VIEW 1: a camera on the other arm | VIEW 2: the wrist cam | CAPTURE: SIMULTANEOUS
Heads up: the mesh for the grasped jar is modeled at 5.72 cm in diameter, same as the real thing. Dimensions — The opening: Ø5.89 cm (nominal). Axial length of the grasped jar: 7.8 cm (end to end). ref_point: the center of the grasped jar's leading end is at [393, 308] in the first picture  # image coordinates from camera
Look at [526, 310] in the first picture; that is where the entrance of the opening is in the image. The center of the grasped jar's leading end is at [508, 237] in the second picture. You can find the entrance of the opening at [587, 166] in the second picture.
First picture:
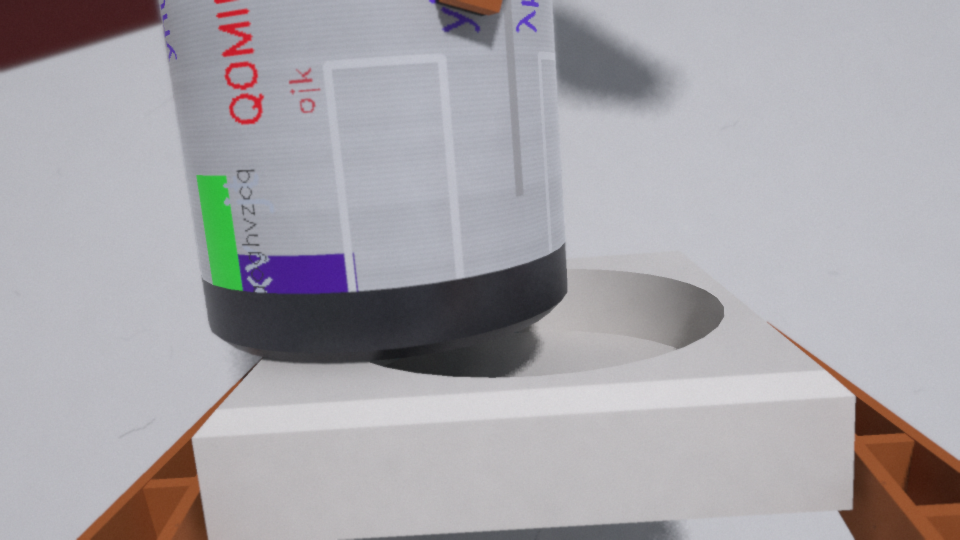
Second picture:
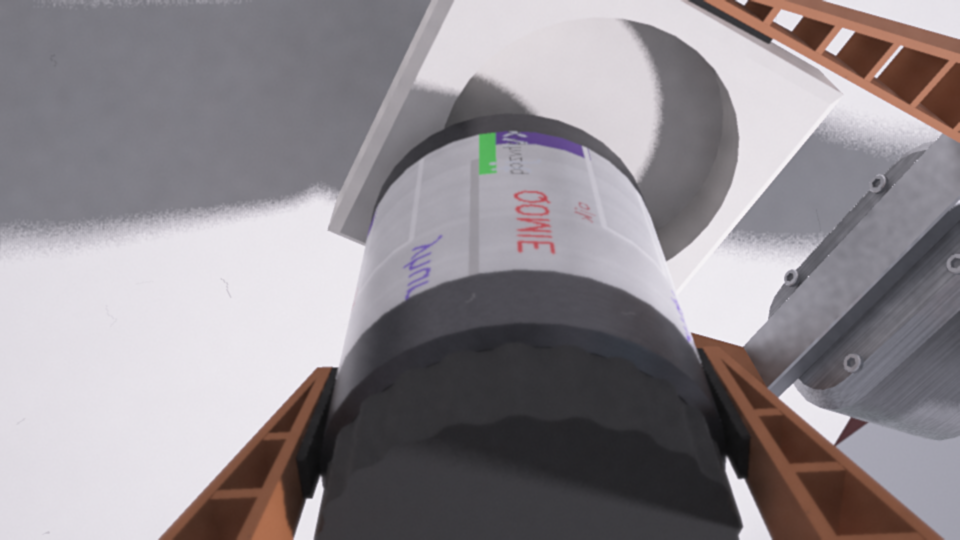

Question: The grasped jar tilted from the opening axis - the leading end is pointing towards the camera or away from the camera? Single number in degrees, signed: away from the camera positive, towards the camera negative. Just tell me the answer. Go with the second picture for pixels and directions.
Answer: 0

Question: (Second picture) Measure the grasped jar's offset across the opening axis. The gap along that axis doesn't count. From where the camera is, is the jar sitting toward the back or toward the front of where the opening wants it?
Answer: back

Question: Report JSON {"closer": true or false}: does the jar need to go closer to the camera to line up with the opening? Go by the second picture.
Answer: {"closer": true}
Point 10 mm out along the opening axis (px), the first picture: [522, 247]
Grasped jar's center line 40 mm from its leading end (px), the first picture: [367, 56]
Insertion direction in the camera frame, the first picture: [0.08, 0.97, 0.21]
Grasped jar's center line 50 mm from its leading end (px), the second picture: [518, 408]
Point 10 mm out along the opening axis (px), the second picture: [594, 191]
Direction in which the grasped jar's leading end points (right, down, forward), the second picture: [0.00, -0.57, 0.82]
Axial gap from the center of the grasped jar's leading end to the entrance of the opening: 0.3 mm
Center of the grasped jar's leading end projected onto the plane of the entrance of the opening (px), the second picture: [508, 236]
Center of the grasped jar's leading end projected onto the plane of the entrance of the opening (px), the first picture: [393, 310]

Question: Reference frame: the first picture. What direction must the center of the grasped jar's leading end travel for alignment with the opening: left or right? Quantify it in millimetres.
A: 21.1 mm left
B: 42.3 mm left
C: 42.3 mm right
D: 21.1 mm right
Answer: D

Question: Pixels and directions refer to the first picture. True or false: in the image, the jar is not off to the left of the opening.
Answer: False

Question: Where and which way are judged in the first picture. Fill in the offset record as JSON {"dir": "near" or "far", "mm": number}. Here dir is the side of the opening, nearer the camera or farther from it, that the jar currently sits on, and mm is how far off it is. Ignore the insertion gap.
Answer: {"dir": "far", "mm": 7.5}
